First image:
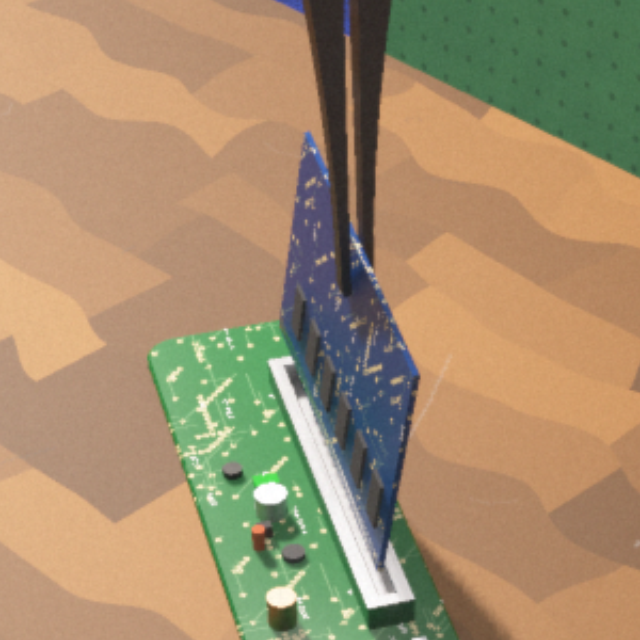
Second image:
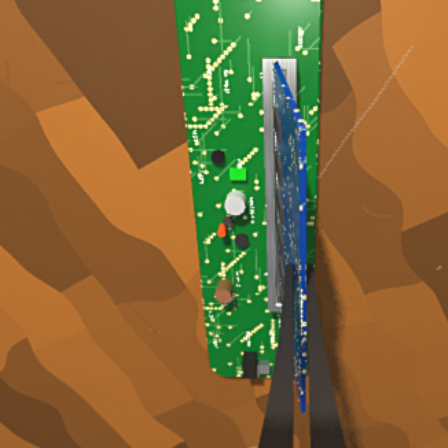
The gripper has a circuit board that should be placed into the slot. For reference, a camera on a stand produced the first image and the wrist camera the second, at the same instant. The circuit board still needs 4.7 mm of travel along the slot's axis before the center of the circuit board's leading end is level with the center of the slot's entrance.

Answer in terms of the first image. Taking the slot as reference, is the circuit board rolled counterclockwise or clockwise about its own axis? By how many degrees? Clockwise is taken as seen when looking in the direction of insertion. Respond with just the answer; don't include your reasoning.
counterclockwise, 1°
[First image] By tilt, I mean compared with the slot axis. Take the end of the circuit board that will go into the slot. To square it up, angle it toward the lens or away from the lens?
Toward the lens
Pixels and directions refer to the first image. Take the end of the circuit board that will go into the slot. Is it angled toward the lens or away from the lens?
Away from the lens
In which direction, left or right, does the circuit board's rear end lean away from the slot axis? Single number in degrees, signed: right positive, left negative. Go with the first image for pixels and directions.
9
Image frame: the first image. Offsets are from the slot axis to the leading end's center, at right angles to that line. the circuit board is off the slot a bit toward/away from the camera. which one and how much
away, 5.9 mm
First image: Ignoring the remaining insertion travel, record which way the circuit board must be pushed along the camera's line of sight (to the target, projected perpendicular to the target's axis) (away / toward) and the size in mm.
Toward, 5.9 mm
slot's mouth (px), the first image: (336, 472)
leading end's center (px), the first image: (328, 442)
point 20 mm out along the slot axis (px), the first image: (334, 407)
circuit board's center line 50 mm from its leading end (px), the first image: (353, 280)
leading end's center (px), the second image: (278, 191)
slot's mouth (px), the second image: (280, 201)
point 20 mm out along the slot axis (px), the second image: (279, 225)
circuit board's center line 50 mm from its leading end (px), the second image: (298, 276)
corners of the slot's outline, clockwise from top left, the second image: (273, 71), (285, 71), (286, 304), (276, 304)
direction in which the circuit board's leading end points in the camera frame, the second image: [-0.12, -0.53, 0.84]
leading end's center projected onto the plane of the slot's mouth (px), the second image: (279, 186)
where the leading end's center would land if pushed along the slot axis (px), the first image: (328, 457)
